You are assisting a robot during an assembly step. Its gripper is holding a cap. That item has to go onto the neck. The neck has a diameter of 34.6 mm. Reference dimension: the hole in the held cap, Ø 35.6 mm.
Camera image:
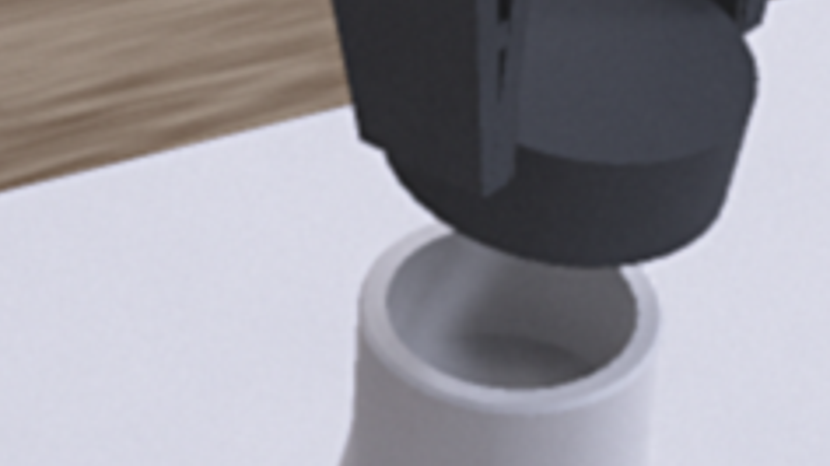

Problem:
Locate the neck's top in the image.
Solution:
[511, 305]
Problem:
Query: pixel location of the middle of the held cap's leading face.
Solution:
[553, 155]
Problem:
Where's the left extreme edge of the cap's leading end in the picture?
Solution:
[378, 122]
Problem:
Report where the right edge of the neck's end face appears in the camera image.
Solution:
[659, 318]
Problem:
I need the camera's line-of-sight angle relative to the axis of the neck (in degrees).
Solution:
49°
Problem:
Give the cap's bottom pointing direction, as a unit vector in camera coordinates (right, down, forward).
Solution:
[-0.12, 0.75, 0.64]
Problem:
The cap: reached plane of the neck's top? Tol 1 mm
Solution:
No
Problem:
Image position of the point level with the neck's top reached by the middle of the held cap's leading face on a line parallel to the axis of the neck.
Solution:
[539, 305]
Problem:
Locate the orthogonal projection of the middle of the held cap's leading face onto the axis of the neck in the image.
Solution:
[524, 155]
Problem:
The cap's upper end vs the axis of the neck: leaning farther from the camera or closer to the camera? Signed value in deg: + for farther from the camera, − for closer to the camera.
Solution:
+1
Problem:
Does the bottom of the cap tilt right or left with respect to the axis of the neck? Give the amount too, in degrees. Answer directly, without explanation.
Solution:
Left, 7°
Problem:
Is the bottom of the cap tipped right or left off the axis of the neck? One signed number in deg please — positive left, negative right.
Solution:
+7
